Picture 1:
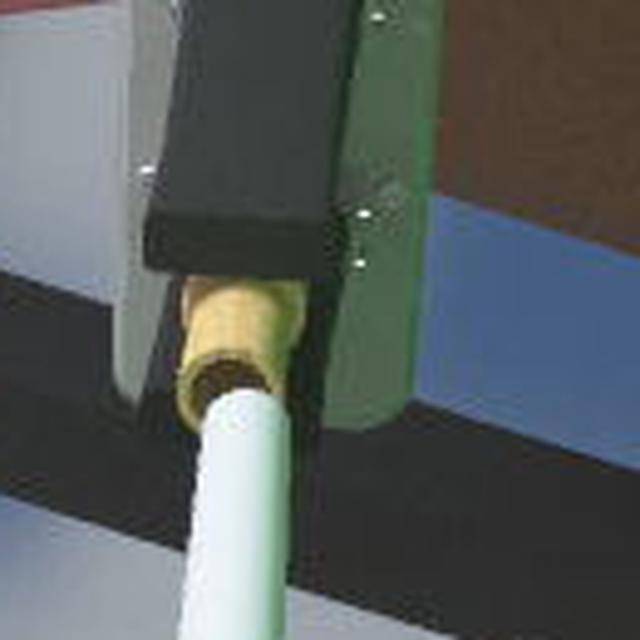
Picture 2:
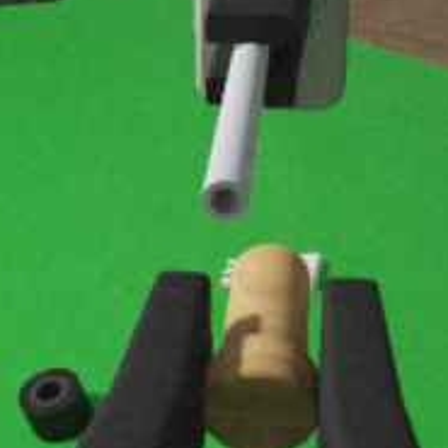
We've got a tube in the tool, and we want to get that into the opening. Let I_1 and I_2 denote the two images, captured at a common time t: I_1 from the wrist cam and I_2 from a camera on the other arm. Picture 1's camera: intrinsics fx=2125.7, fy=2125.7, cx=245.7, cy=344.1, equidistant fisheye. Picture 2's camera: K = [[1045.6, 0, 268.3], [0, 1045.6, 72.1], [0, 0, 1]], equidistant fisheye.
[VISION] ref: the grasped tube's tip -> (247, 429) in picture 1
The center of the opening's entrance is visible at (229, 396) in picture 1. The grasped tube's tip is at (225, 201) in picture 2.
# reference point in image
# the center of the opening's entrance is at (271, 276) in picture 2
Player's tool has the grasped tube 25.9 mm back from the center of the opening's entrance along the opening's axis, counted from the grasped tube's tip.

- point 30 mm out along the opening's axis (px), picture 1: (207, 535)
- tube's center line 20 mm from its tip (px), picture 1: (239, 534)
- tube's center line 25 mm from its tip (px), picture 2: (236, 137)
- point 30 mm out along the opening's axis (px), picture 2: (280, 175)
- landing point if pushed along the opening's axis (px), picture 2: (209, 291)
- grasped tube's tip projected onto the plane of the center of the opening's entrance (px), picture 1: (262, 318)

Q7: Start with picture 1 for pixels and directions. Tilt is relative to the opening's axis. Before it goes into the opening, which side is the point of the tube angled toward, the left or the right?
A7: It's angled toward the left.

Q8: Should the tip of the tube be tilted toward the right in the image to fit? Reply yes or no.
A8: yes

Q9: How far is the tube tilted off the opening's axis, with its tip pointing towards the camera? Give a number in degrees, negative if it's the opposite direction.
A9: 0

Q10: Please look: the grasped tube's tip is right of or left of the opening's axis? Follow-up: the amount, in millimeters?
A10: 2.1 mm right

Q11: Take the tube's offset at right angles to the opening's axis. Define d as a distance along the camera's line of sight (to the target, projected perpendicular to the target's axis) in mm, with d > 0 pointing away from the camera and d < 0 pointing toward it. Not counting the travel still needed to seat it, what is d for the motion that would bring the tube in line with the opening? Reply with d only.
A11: 9.2

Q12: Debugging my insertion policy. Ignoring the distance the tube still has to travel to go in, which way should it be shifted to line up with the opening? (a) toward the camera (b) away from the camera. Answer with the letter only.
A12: b

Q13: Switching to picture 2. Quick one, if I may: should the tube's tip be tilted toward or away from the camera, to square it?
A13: Away

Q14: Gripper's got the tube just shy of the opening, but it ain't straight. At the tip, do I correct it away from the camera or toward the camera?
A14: Away
